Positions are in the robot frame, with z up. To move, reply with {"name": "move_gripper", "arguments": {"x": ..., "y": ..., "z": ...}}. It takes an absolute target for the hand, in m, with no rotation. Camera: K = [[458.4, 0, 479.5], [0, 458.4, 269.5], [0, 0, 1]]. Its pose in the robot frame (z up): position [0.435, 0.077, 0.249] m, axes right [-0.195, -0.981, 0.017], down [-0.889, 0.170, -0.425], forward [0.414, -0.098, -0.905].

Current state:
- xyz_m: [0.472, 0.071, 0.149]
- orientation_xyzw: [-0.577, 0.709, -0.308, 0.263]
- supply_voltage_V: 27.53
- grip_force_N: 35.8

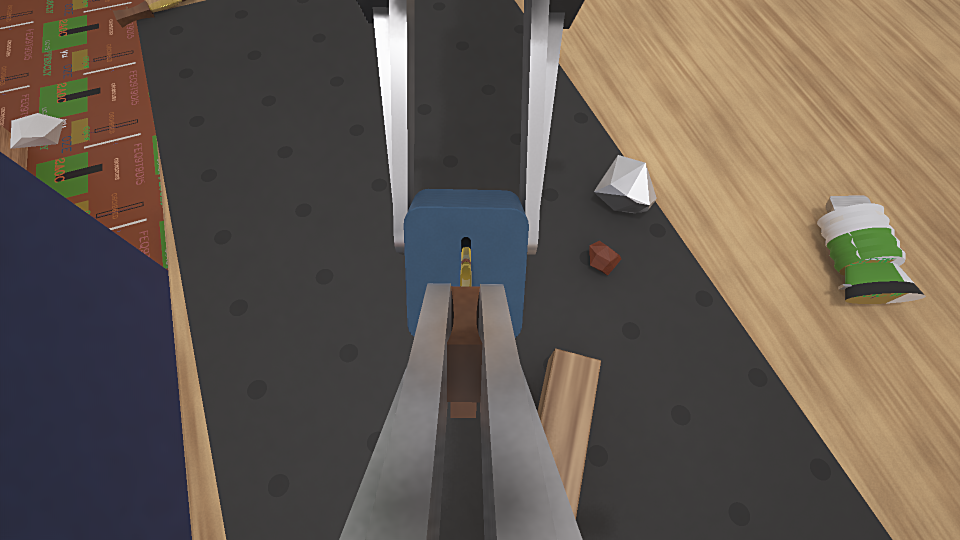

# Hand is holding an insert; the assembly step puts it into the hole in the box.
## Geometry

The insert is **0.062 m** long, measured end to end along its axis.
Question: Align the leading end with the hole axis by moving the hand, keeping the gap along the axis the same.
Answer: {"name": "move_gripper", "arguments": {"x": 0.472, "y": 0.071, "z": 0.149}}
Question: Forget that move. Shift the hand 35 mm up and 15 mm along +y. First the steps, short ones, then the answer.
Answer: Now at [0.472, 0.071, 0.149]
Move by [0.000, 0.015, 0.035]
x: 0.472 + 0.000 = 0.472
y: 0.071 + 0.015 = 0.086
z: 0.149 + 0.035 = 0.184
=> {"name": "move_gripper", "arguments": {"x": 0.472, "y": 0.086, "z": 0.184}}
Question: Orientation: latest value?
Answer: [-0.577, 0.709, -0.308, 0.263]
